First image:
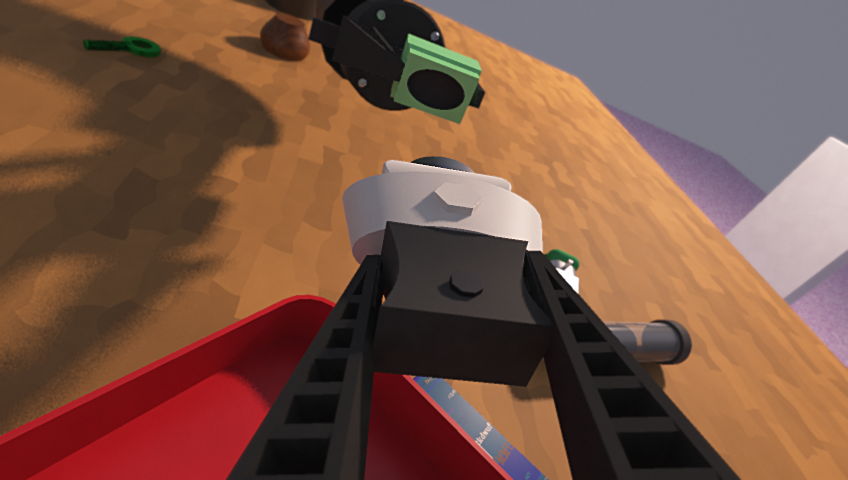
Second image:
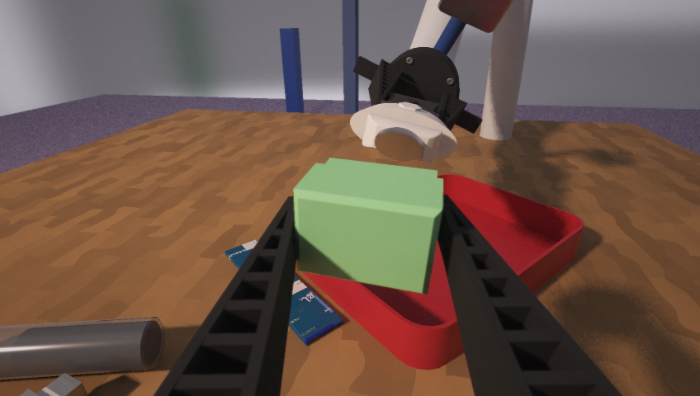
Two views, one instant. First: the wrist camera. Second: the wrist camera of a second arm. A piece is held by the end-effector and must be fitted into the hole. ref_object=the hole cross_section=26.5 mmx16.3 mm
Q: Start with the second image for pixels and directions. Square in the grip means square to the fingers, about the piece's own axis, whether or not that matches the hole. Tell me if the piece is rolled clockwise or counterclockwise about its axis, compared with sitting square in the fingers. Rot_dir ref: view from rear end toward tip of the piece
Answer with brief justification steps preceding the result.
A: Across its tip, its midline runs from x=375, y=141 to x=421, y=153
Square in the fingers, that would run from x=377, y=136 to x=419, y=157
So it's rolled about 13° clockwise
So: clockwise

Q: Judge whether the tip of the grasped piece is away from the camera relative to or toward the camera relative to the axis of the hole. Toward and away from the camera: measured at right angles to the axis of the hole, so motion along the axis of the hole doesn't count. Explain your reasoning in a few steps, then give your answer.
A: The second image: tip at x=398, y=147, hole at x=379, y=196
The first image: tip at x=440, y=175, hole at x=436, y=90
Let g be the gap along the axis, d the offset away from the second image's camera, and s the offset to the right in the second image
s ≈ 0.2 mm
In the second image it looks 25.4 mm out along the axis: 0.47 g - 0.88 d = 25.4
In the first image it looks 26.4 mm out along the axis: 0.3 g + 0.93 d - 0.22 s = 26.4
Solving: g = 66.9 mm, d = 6.9 mm
So: away

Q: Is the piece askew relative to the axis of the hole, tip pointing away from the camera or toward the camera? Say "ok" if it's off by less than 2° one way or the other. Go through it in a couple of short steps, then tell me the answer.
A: Tip at x=398, y=147
50 mm back along its center line: x=406, y=120
If it were straight, that would be at x=408, y=120
The difference has a component of 0.9 px away from the camera
At about 1.67 px/mm, that's 0.9 / 1.67 = 0.5 mm
Its rear end leans asin(0.5 / 50) = 1° that way, so its tip points toward the camera
So: ok

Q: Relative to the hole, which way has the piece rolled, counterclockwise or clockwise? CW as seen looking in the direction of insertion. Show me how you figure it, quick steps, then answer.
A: Across its tip, its midline runs from x=375, y=141 to x=421, y=153
Matched to the hole, that would run from x=374, y=144 to x=422, y=149
So it's rolled about 9° counterclockwise
So: counterclockwise

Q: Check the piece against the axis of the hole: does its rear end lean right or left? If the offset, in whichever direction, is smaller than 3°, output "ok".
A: ok
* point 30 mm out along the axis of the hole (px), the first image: x=438, y=114
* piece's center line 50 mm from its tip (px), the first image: x=451, y=278
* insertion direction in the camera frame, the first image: [-0.01, -0.59, 0.81]
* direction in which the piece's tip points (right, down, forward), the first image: [-0.03, -0.60, 0.80]
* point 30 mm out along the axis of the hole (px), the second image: x=392, y=162
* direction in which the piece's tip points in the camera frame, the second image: [-0.22, 0.44, -0.87]
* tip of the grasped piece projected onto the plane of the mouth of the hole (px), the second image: x=373, y=214
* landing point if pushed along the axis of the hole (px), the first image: x=433, y=105

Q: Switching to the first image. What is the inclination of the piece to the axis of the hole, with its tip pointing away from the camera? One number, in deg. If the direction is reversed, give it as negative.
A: -1
